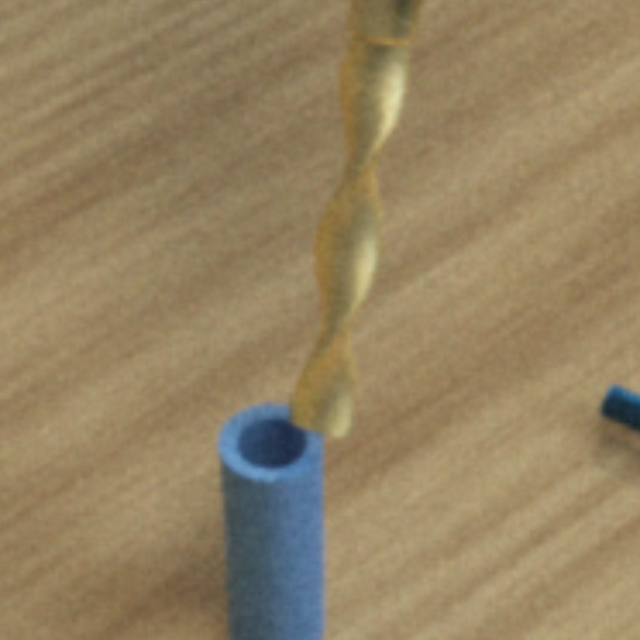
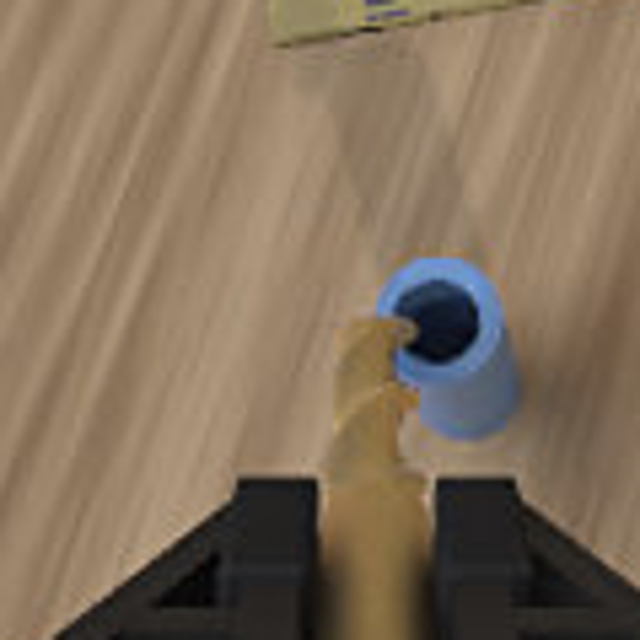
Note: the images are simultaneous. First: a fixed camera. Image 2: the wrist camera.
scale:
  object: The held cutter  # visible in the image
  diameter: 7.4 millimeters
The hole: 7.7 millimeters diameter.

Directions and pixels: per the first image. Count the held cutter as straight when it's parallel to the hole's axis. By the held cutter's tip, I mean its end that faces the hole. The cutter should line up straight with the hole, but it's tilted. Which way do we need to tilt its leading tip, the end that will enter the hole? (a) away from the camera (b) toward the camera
a

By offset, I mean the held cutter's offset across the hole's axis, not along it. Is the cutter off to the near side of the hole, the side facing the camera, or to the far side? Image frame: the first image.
near

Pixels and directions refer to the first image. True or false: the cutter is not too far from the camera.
True

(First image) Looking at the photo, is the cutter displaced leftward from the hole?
No

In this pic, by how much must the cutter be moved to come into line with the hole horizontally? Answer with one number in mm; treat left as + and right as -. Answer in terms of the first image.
+5.4 mm

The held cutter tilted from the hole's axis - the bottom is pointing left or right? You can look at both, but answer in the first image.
left

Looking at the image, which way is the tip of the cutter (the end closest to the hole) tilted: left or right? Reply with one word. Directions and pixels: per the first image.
left
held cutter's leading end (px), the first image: (319, 428)
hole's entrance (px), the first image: (271, 441)
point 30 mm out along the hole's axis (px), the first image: (265, 244)
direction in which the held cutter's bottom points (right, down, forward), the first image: [-0.16, 0.93, 0.34]
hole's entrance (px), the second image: (437, 320)
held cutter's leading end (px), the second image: (376, 333)
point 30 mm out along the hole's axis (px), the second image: (403, 237)
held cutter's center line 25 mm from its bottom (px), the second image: (376, 429)
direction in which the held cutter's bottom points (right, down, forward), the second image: [0.00, -0.17, 0.99]
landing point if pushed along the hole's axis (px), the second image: (380, 340)
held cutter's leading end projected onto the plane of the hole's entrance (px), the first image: (319, 448)
